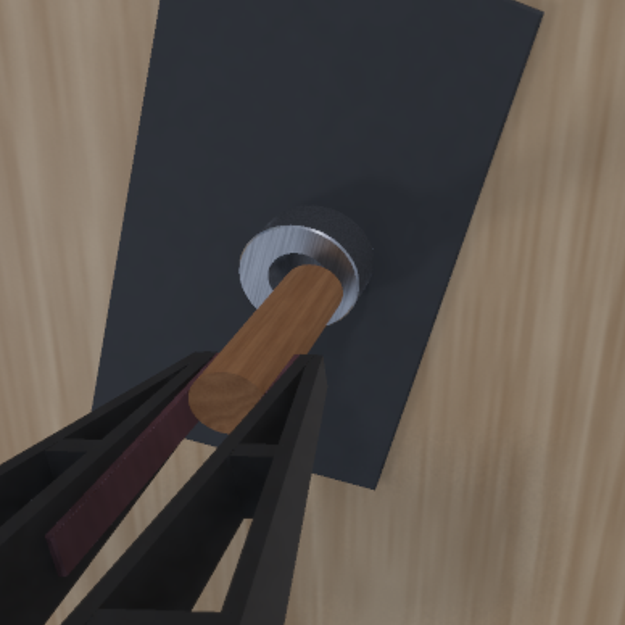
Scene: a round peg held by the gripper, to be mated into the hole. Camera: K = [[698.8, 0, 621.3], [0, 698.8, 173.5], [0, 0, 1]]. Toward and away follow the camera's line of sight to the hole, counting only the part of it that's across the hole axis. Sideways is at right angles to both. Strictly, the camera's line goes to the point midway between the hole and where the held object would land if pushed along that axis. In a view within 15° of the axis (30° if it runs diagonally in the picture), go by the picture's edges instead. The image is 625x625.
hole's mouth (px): [298, 279]
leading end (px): [313, 290]
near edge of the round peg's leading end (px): [329, 270]
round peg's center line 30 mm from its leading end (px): [246, 379]
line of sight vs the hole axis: 36°
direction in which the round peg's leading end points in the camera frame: [-0.03, -0.35, 0.94]

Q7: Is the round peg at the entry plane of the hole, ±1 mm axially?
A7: no
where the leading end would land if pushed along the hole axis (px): [318, 283]

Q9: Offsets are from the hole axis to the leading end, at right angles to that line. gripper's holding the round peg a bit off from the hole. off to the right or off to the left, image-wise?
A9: to the right

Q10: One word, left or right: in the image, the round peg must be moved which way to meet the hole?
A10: left

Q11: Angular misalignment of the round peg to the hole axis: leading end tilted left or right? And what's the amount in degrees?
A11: 0°
